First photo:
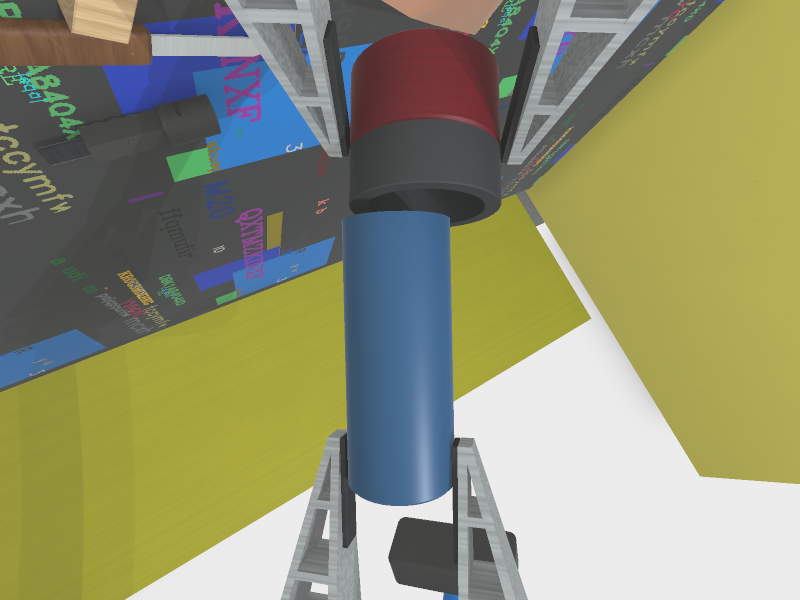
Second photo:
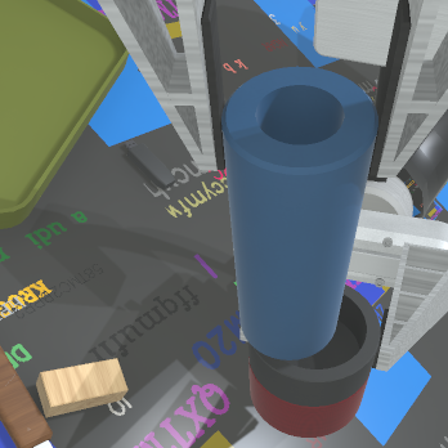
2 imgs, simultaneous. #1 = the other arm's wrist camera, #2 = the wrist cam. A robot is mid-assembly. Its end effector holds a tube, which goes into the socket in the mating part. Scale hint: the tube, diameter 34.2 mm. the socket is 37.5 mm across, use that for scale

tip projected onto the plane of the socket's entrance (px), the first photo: (395, 211)
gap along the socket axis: 3.2 mm
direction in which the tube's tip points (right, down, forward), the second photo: [0.02, 0.47, 0.88]
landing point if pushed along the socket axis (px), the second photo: (288, 322)
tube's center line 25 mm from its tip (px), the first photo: (397, 299)
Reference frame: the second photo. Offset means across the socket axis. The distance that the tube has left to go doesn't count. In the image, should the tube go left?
No
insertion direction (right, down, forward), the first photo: [0.00, -1.00, 0.09]
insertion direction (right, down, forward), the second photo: [0.01, 0.57, 0.82]
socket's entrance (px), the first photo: (424, 209)
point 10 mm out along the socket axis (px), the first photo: (424, 240)
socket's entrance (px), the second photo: (313, 325)
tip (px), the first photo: (395, 220)
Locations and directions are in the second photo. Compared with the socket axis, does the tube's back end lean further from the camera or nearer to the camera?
nearer
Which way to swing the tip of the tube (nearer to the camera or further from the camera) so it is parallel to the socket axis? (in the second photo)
nearer
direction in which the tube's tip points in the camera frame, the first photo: [-0.02, -1.00, -0.02]
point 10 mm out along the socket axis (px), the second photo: (316, 307)
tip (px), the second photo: (288, 317)
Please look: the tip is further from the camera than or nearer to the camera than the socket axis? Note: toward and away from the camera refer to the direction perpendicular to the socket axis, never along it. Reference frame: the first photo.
further
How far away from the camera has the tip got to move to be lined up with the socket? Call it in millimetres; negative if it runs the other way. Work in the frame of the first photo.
-1.6
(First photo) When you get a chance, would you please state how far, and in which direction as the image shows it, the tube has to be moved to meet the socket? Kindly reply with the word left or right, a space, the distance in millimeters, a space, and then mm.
right 9.1 mm
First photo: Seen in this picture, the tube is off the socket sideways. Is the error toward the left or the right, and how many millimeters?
Toward the left, 9.1 mm
